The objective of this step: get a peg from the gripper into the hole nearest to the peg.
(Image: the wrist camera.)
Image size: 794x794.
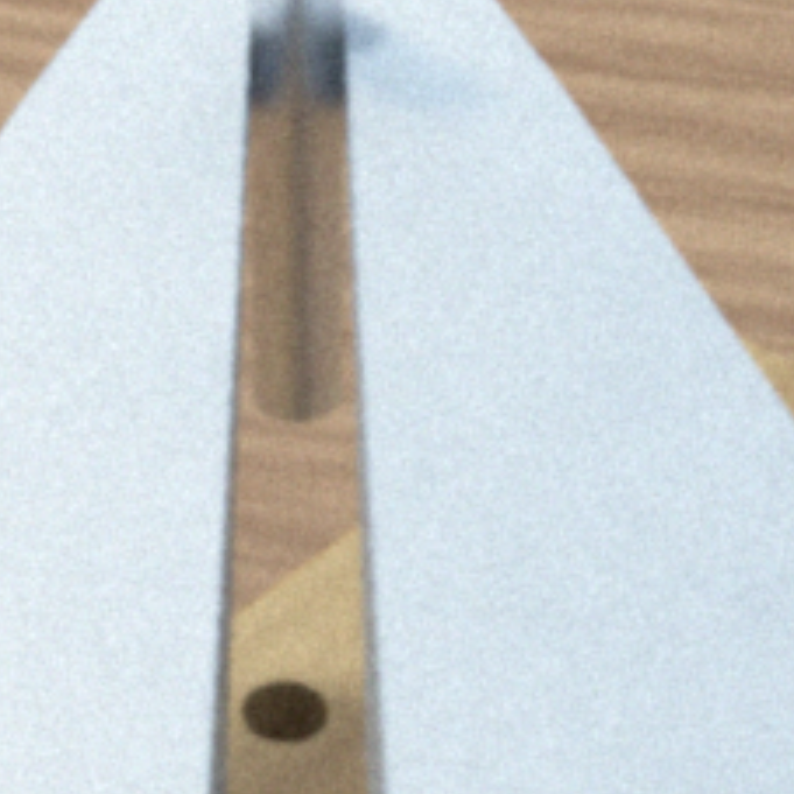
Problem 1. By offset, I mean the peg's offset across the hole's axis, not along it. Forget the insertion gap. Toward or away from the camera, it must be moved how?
Toward the camera

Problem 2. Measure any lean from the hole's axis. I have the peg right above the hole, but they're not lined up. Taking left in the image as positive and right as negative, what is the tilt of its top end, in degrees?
2.2°

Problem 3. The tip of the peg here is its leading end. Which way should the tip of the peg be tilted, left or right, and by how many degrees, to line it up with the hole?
Left, 2.2 degrees

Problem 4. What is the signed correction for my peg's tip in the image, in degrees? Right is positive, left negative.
-2.2°
